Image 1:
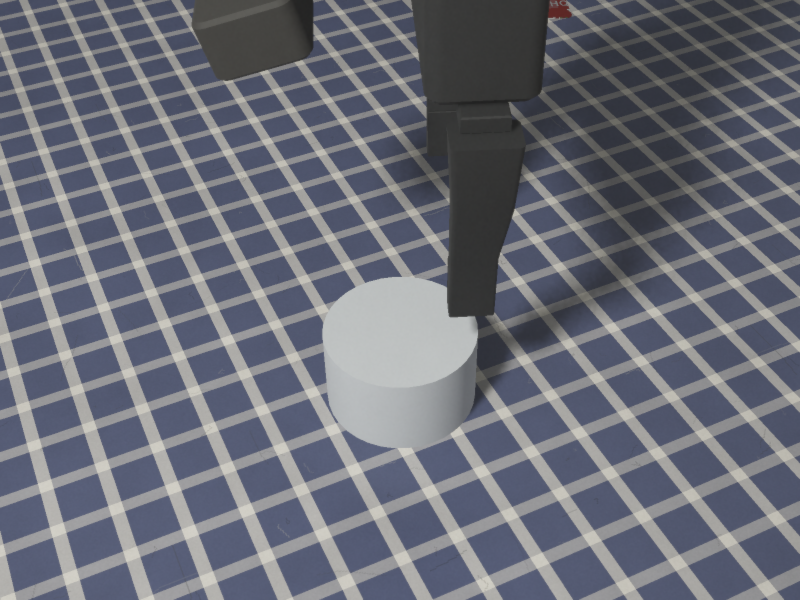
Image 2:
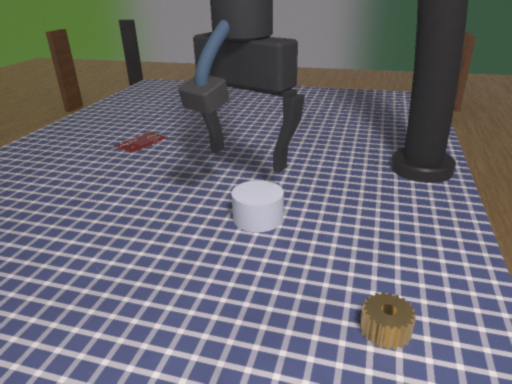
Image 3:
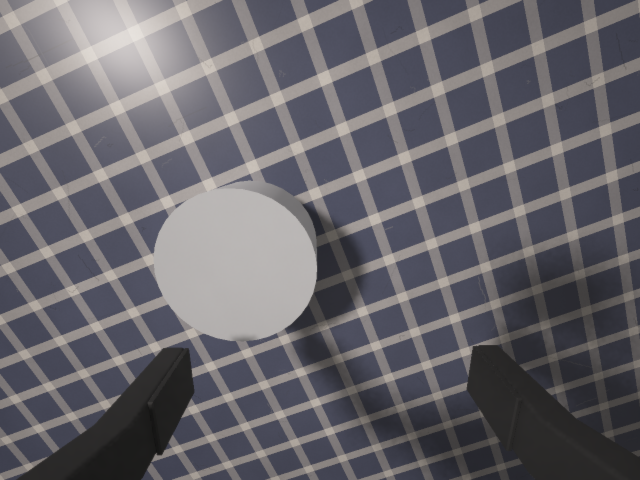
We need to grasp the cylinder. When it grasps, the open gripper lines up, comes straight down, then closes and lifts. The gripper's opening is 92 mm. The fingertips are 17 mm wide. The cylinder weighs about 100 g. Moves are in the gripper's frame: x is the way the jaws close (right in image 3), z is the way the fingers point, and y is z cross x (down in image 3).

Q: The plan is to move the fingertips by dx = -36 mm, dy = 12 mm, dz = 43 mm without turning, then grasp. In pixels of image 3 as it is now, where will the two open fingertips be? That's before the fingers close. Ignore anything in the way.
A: (154, 331) and (347, 330)

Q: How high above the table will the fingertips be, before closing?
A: 18 mm

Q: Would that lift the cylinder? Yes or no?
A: No

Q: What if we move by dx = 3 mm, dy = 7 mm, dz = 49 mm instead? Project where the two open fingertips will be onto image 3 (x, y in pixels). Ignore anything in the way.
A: (239, 315) and (426, 314)

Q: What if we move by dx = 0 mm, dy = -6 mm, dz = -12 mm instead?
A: (173, 380) and (492, 376)

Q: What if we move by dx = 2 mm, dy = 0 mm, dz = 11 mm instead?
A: (209, 350) and (460, 347)

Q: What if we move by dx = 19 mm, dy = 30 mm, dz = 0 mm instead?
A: (254, 441) and (510, 438)

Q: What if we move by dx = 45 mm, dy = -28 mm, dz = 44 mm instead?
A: (325, 249) and (529, 249)

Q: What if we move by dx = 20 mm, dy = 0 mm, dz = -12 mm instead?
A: (243, 396) and (554, 393)

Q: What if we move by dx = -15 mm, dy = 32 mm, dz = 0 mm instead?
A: (159, 448) and (416, 444)

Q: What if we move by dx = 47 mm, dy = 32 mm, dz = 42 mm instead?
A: (328, 366) and (513, 365)
